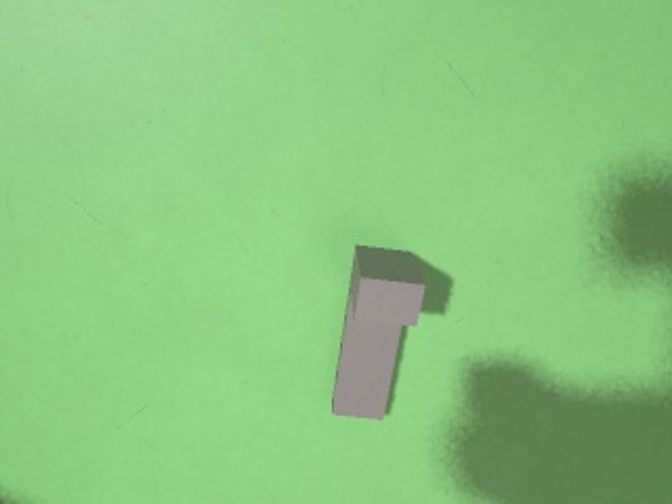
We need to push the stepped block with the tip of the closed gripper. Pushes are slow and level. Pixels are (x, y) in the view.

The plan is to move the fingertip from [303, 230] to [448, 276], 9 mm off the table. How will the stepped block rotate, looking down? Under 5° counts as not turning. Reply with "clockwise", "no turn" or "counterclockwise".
clockwise
